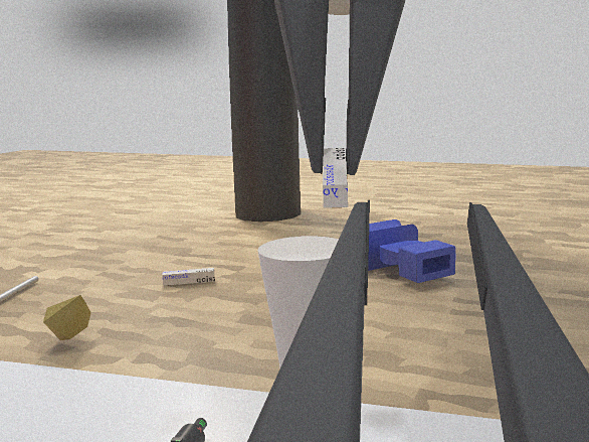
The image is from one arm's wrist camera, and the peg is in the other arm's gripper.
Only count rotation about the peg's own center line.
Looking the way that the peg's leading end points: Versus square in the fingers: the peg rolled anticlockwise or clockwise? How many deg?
5 degrees clockwise

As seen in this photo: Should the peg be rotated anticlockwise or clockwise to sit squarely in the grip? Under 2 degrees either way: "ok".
Clockwise
